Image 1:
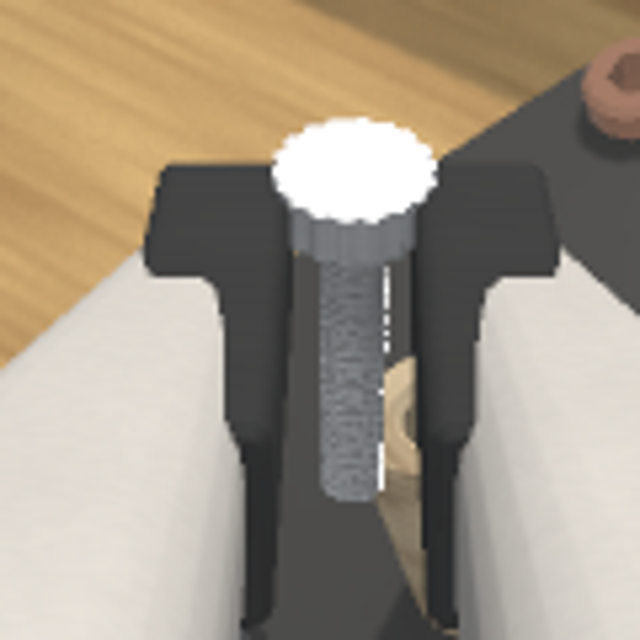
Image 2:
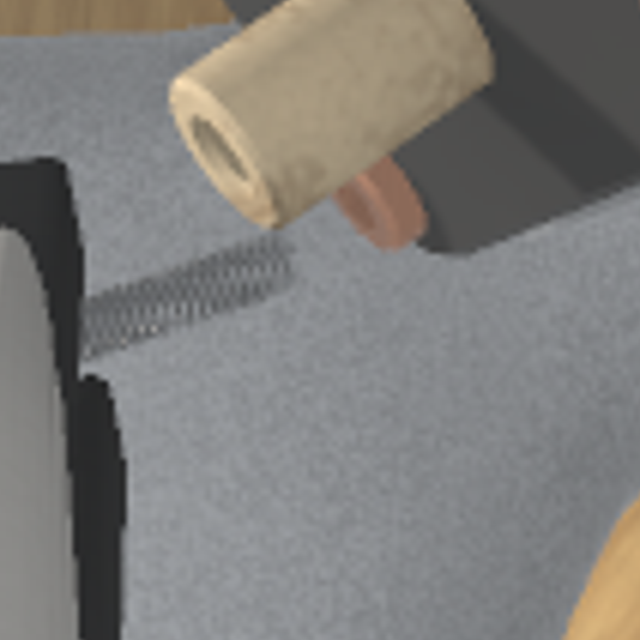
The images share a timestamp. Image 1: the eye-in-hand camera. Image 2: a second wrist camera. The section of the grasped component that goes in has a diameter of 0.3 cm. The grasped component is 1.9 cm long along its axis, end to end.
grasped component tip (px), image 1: (352, 482)
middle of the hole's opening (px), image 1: (436, 410)
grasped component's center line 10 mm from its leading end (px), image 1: (353, 322)
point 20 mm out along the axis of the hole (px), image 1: (327, 115)
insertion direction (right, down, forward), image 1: [0.28, 0.68, 0.68]
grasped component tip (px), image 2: (288, 258)
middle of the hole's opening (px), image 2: (221, 158)
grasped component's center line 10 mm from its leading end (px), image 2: (90, 328)
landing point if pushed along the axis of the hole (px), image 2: (297, 252)
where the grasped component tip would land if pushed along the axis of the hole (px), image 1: (355, 489)
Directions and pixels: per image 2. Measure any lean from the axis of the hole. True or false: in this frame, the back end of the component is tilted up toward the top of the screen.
True
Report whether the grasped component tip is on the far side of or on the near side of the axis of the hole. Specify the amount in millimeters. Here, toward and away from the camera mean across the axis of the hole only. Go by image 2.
near side, 1.1 mm
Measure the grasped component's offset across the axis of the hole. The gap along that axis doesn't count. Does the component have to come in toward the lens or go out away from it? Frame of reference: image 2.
out
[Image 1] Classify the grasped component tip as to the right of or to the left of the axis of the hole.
left
